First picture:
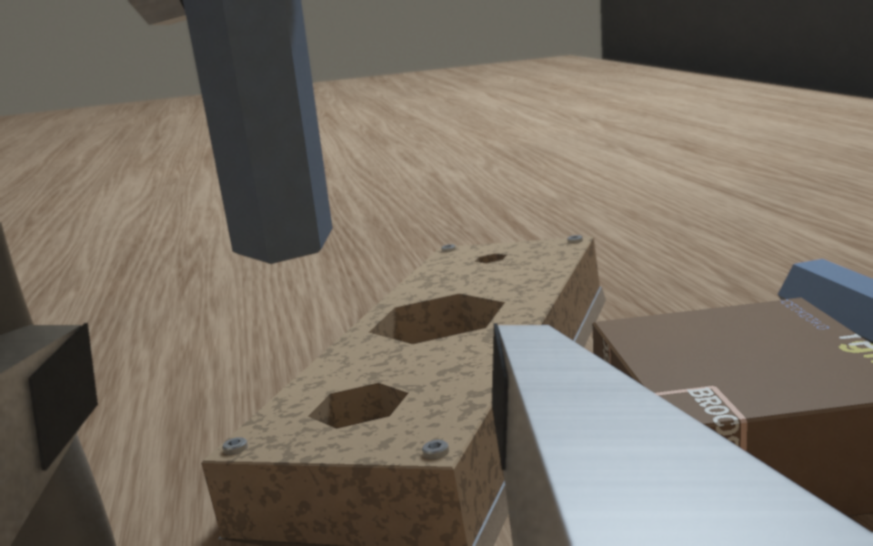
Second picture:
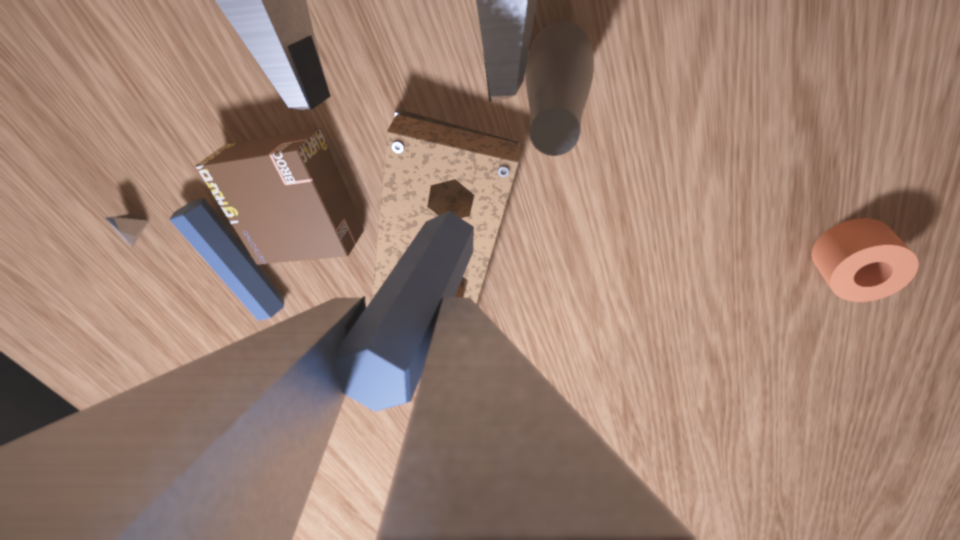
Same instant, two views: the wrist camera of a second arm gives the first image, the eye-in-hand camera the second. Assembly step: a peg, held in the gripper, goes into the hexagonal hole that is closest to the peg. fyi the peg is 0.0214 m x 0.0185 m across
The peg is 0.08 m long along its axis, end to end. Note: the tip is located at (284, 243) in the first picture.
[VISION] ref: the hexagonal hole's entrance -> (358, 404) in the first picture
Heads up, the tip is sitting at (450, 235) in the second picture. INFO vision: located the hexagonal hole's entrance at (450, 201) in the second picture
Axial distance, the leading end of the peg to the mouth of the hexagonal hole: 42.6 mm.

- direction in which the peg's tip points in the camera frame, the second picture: [0.18, -0.49, 0.85]
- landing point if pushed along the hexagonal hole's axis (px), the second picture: (461, 180)

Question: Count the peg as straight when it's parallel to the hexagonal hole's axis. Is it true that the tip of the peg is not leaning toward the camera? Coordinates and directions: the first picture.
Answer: Yes

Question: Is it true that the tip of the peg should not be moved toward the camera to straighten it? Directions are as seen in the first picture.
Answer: No

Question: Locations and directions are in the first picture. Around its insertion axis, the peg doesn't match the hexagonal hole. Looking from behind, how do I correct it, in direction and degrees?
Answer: Clockwise by 11°

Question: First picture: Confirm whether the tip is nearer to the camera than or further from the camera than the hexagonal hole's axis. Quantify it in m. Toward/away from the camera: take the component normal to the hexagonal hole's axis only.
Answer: nearer, 0.009 m

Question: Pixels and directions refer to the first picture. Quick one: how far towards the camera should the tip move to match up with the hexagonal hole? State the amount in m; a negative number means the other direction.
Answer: -0.009

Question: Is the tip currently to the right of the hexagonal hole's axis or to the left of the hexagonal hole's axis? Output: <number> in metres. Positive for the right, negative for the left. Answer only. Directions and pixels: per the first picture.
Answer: -0.008
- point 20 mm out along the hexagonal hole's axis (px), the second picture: (445, 225)
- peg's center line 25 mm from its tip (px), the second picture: (432, 267)
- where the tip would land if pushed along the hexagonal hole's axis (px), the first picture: (325, 428)
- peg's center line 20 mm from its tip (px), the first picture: (268, 151)
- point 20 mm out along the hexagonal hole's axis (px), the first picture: (341, 323)
